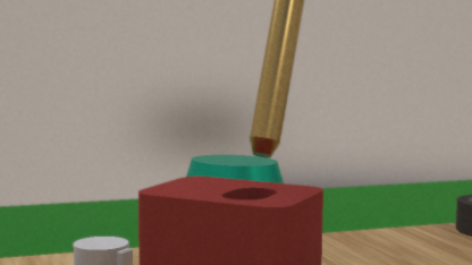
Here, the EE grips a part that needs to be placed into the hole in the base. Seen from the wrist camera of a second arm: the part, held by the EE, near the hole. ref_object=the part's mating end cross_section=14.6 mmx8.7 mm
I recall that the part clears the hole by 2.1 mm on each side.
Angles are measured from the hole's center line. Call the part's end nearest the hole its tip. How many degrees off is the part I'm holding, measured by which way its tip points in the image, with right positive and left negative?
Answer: -9°
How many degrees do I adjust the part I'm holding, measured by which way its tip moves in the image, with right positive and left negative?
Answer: 9°
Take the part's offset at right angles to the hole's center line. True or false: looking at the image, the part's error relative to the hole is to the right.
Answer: True
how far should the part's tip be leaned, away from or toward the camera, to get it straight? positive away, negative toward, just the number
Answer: +16°
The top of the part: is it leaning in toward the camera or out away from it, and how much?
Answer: Out away from the camera, 16 degrees
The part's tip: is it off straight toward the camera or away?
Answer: Toward, by 16°.
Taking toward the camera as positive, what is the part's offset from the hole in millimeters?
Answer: -7.7 mm
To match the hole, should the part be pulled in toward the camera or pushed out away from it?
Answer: Pulled in
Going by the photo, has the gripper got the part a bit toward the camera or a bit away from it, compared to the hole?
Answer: A bit away from the camera, 7.7 mm.
